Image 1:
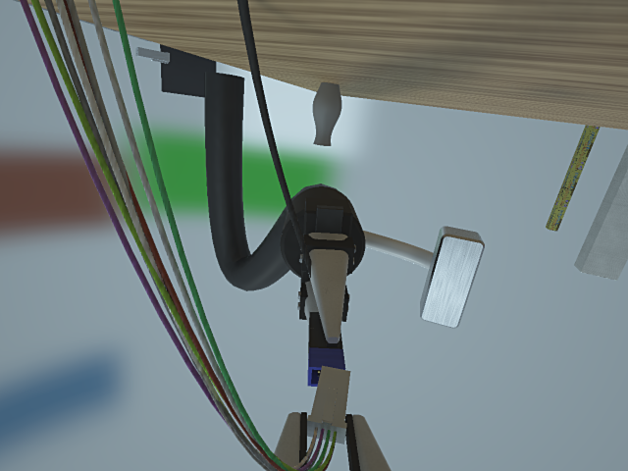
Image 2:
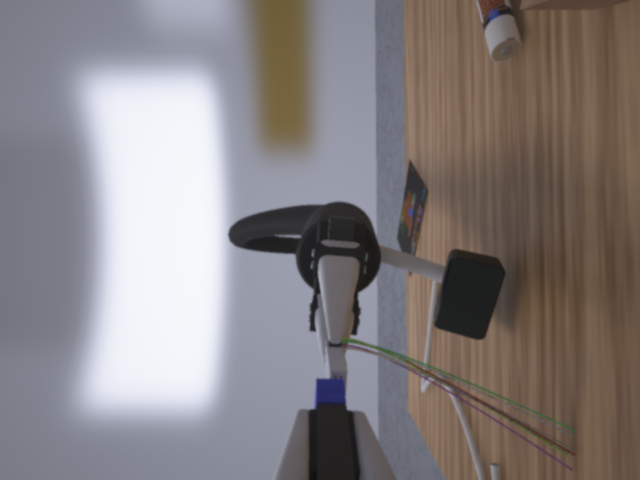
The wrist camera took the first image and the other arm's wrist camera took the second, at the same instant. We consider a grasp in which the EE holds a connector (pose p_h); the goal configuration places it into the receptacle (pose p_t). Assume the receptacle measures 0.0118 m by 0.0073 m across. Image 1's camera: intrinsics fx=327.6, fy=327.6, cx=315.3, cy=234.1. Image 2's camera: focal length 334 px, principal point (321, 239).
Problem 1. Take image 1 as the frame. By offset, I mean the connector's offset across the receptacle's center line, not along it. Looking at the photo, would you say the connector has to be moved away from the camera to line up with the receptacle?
Yes
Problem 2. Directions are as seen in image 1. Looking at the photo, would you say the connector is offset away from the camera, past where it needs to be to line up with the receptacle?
No
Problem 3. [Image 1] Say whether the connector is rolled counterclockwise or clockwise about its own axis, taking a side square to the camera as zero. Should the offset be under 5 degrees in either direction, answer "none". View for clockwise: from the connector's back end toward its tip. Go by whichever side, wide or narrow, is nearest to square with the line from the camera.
none
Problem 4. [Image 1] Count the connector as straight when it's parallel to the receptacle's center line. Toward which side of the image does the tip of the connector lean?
Right
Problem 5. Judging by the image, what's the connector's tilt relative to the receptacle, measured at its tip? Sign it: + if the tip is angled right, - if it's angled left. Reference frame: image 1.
11°
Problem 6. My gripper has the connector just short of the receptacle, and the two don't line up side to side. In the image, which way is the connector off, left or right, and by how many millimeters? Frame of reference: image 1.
Right, 3.7 mm
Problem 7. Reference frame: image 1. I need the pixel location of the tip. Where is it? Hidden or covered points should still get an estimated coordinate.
(335, 374)
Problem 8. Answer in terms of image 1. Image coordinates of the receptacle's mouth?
(326, 377)
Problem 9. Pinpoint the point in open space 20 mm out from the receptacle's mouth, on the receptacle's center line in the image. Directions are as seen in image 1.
(328, 423)
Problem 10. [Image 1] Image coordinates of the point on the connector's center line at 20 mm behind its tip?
(327, 419)
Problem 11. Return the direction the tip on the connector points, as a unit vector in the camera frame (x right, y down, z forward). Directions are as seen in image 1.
[0.18, -0.35, 0.92]
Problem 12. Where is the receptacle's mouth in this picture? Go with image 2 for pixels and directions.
(328, 394)
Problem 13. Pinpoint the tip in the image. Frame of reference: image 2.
(337, 384)
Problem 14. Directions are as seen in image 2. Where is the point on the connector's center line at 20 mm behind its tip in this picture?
(333, 358)
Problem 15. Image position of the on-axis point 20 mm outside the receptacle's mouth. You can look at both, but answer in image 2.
(326, 359)
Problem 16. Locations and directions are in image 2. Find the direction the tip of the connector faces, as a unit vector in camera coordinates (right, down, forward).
[0.04, 0.12, -0.99]
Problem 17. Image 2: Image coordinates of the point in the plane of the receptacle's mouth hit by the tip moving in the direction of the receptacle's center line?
(338, 387)
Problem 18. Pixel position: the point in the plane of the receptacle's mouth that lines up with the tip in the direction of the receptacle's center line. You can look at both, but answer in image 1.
(335, 371)
